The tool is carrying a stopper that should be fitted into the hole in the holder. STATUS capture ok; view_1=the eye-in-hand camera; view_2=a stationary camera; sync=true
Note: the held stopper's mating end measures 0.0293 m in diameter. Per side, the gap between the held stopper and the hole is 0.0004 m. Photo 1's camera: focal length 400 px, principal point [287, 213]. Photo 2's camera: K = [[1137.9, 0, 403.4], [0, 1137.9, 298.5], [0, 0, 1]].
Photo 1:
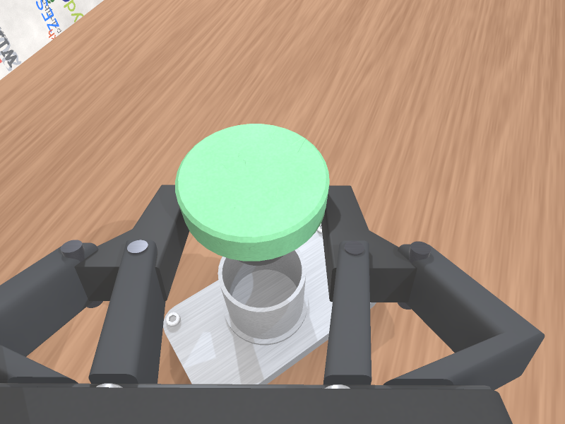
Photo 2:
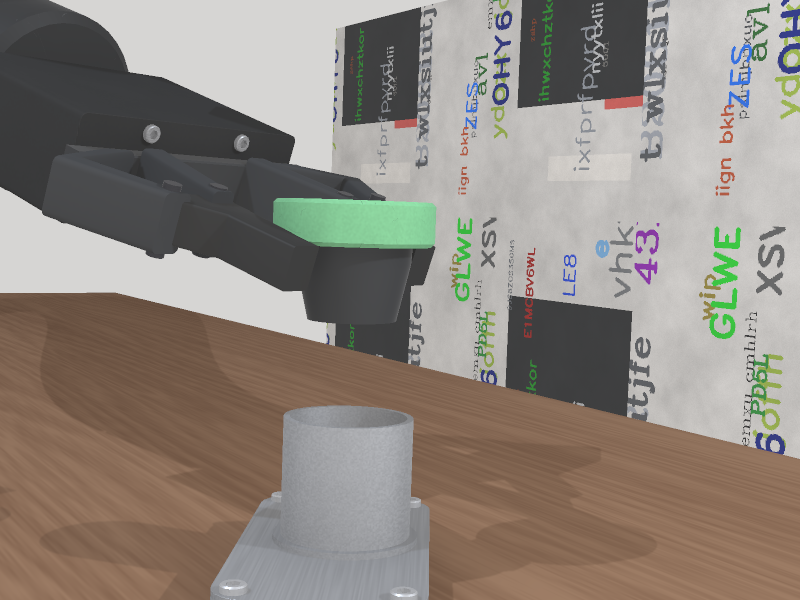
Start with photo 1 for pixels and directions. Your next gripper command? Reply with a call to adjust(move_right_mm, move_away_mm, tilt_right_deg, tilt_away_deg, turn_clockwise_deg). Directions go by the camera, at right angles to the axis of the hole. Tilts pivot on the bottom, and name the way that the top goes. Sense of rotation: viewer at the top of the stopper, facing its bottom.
adjust(-0.1, 0.0, 0, 0, 0)
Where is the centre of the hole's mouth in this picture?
[262, 269]
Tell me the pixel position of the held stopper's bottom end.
[258, 234]
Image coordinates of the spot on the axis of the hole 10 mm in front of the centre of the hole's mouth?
[260, 256]
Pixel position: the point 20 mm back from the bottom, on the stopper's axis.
[254, 197]
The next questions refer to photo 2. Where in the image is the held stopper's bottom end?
[351, 319]
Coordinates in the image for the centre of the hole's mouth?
[348, 416]
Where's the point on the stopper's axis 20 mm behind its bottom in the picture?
[354, 241]
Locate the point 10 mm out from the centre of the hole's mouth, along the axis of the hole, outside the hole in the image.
[350, 377]
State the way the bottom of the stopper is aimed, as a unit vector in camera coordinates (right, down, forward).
[-0.03, 1.00, 0.08]
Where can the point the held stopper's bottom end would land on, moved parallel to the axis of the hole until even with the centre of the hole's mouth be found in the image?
[348, 416]
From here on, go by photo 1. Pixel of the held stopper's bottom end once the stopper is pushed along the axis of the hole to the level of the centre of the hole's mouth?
[262, 269]
